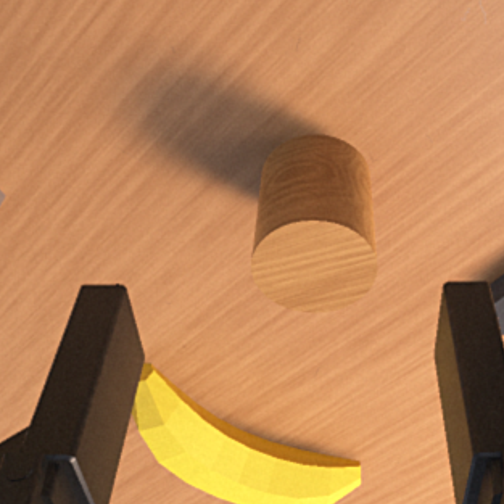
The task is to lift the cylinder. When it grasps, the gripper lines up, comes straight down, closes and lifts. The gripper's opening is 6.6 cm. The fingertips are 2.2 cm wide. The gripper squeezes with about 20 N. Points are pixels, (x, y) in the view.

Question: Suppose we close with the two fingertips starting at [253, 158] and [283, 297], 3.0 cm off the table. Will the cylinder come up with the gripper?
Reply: Yes.
